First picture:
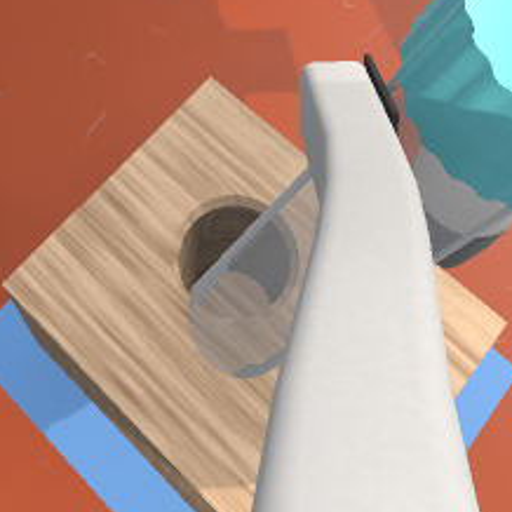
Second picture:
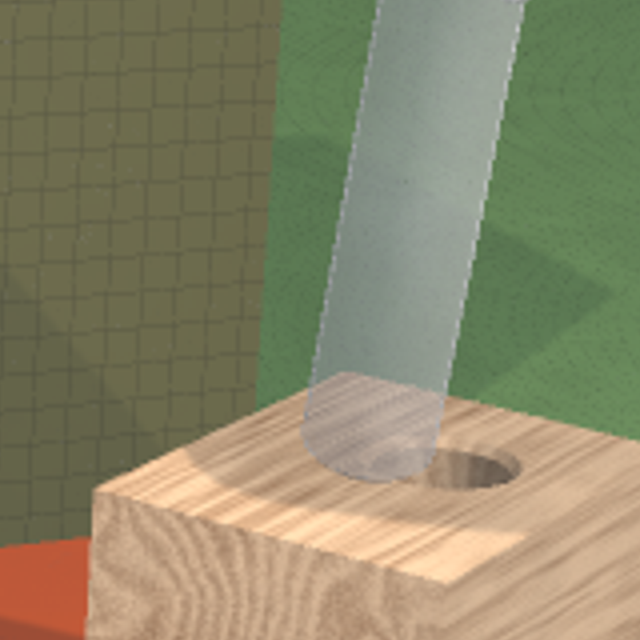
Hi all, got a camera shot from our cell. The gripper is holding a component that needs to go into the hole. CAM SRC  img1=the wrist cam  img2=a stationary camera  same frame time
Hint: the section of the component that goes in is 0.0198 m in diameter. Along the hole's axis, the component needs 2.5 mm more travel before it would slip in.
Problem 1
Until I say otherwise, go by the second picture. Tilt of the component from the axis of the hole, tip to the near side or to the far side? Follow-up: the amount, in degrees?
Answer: 15° to the far side
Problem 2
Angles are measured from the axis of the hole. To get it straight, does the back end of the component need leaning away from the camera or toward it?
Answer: Away from the camera
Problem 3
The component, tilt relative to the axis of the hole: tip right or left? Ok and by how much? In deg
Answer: 5° left
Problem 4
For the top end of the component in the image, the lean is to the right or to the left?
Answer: right
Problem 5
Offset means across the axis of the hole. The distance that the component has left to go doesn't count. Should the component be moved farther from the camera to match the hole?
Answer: Yes
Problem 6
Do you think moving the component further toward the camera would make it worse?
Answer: Yes
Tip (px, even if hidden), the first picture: [239, 320]
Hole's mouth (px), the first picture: [234, 258]
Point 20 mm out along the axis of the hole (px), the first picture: [239, 224]
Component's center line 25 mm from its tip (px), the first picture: [287, 279]
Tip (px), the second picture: [366, 447]
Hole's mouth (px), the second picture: [441, 461]
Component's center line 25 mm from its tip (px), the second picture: [393, 304]
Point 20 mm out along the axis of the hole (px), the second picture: [452, 333]
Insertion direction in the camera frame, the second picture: [-0.06, 0.94, 0.34]
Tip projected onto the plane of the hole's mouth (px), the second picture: [365, 463]
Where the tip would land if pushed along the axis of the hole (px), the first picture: [238, 323]
